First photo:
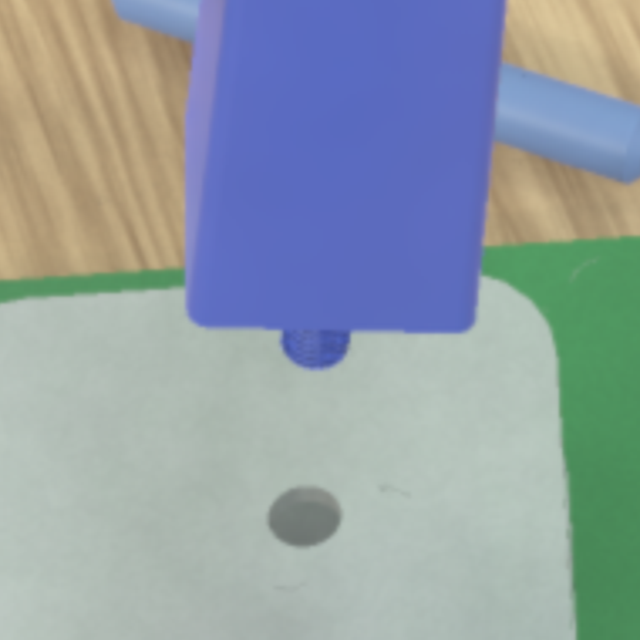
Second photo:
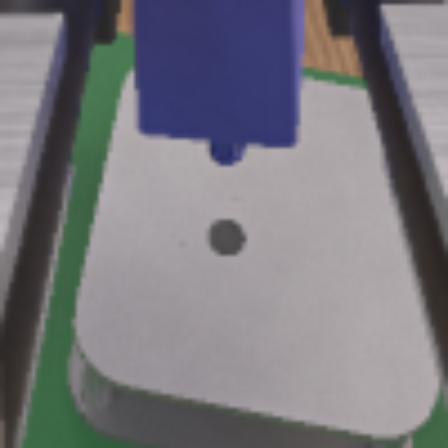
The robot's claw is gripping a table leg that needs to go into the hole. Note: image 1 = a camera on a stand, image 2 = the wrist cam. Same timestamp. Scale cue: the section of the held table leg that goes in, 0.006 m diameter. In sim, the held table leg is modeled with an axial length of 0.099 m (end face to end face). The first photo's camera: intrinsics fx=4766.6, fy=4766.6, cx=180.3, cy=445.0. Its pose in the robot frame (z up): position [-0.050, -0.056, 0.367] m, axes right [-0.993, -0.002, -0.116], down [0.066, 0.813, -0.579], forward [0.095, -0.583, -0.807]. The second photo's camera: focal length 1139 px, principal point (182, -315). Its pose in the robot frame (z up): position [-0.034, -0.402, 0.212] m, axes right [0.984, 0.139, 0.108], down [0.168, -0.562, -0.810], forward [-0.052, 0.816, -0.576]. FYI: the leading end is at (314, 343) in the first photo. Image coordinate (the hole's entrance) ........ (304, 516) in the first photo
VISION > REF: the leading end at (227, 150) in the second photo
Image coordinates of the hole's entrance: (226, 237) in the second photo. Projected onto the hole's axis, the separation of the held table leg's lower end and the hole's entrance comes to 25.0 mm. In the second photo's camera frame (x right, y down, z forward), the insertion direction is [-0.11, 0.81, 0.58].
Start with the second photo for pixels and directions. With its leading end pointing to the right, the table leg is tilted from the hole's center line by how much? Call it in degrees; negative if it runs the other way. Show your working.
Leading end at (227, 150)
30 mm back along its center line: (222, 20)
If it were straight, that would be at (254, 29)
The difference has a component of 33.3 px to the left
At about 7.02 px/mm, that's 33.3 / 7.02 = 4.7 mm
Its rear end leans asin(4.7 / 30) = 9° that way, so its leading end points to the right
Answer: 9
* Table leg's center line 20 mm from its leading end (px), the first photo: (330, 199)
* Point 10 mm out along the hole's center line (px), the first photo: (293, 450)
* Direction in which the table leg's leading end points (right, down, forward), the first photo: [-0.04, 0.56, 0.83]
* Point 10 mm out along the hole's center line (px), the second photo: (234, 205)
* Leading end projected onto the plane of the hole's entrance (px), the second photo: (207, 234)
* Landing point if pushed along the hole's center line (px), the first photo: (341, 512)
